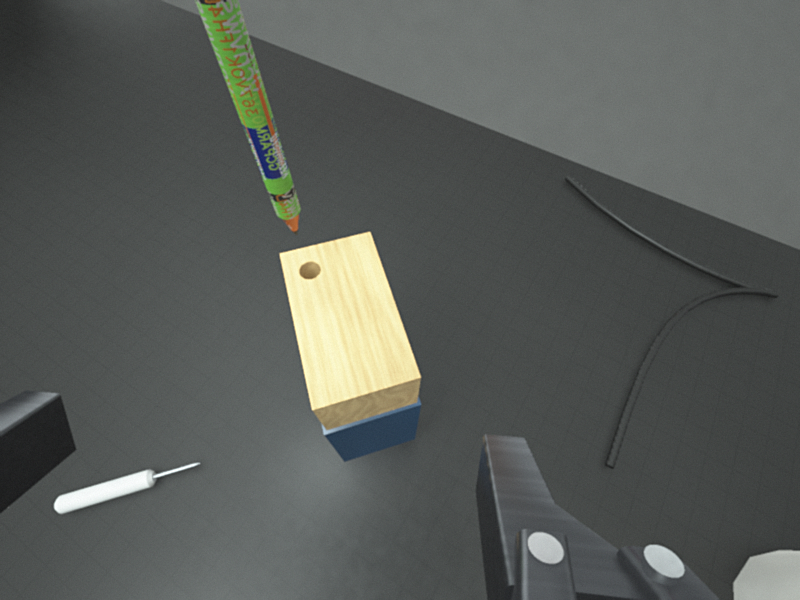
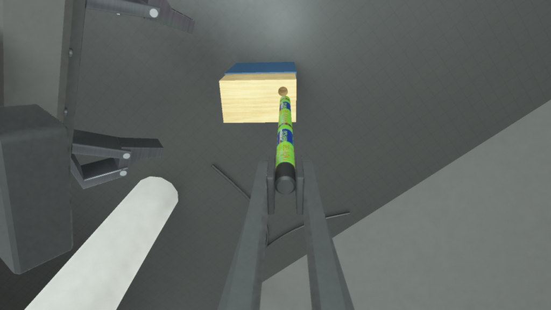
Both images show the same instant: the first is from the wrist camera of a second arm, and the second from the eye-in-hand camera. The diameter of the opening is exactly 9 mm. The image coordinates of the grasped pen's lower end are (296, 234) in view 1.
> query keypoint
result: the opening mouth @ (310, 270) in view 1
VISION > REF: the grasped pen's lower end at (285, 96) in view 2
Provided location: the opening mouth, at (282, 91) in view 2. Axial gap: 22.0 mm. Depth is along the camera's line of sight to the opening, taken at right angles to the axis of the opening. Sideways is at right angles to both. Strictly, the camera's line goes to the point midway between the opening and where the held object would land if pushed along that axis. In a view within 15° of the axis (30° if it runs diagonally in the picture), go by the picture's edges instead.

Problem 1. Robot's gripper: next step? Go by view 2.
Move the grasped pen 2 mm to the left and 1 mm toward the bottom of the picture. Then slide it straight in.
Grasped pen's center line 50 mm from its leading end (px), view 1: (257, 119)
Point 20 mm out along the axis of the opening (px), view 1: (300, 241)
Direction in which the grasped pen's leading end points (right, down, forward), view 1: [0.00, 0.49, 0.87]
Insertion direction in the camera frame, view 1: [0.00, 0.49, 0.87]
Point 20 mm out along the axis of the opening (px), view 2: (282, 96)
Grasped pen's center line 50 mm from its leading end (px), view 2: (285, 114)
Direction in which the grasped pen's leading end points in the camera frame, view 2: [0.03, -0.43, 0.90]
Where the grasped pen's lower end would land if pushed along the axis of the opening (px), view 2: (285, 90)
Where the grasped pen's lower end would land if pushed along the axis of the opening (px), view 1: (307, 266)
